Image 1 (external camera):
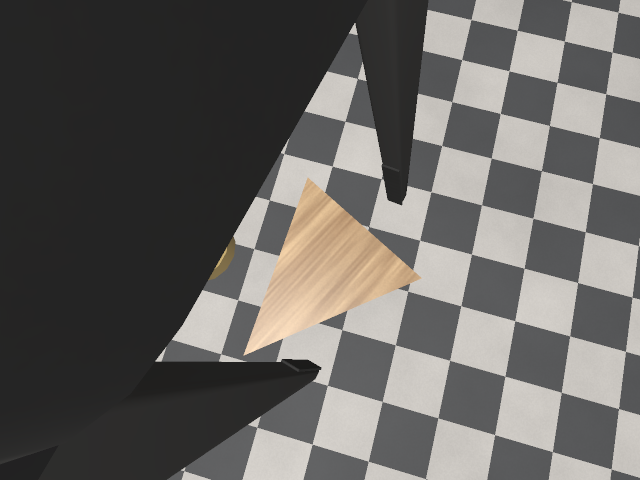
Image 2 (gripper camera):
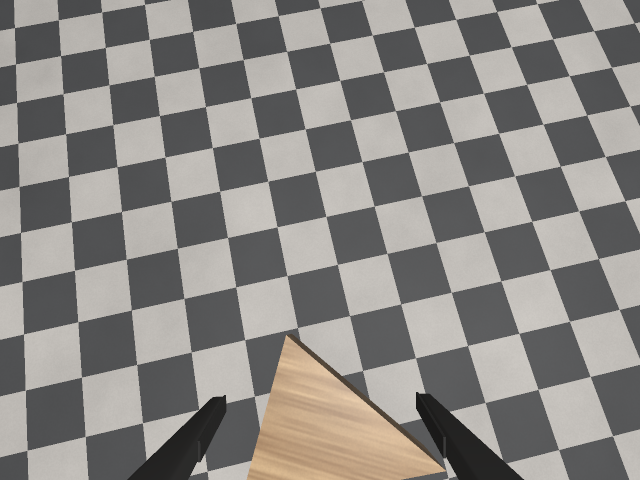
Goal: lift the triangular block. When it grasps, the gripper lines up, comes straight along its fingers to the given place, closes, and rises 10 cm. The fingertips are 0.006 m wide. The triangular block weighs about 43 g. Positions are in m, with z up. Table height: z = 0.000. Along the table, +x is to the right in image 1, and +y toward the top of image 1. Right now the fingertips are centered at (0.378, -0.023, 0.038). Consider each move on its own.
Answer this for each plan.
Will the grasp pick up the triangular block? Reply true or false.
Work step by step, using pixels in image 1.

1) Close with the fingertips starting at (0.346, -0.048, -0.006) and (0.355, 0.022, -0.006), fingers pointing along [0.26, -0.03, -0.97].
Open fingertips: (286, 338) and (304, 202)
Their height above the table: -0.006 m
Way in: a finger hits the triangular block at (247, 346).
Answer: false

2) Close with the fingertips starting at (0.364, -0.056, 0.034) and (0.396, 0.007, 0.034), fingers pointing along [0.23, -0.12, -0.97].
Open fingertips: (320, 366) and (398, 209)
Their height above the table: 0.034 m
Way in: clear.
Between the pads: nothing. They close 0.003 m short of it.
Answer: false

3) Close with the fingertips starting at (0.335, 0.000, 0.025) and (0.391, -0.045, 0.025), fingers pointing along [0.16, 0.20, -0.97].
Open fingertips: (256, 231) and (386, 334)
Their height above the table: 0.025 m
Way in: clear.
The fingers overlap it by 0.006 m from their tips.
Width at the pads: 0.040 m
Once gripped, the pads press on it about 25° from head-on.
Weight: about 43 g
Center of mass: (324, 271)
The pads can hold that.
Answer: true

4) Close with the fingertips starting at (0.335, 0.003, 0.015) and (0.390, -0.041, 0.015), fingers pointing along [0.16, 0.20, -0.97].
Open fingertips: (260, 229) and (381, 326)
Their height above the table: 0.015 m
Way in: clear.
The fingers overlap it by 0.017 m from their tips.
Width at the pads: 0.042 m
Once gripped, the pads press on it about 25° from head-on.
Weight: about 43 g
Center of mass: (324, 271)
The pads can hold that.
Answer: true

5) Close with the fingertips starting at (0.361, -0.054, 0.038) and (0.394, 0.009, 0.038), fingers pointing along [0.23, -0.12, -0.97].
Open fingertips: (314, 363) and (394, 202)
Their height above the table: 0.038 m
Way in: clear.
Between the pads: nothing. They close 0.007 m short of it.
Answer: false
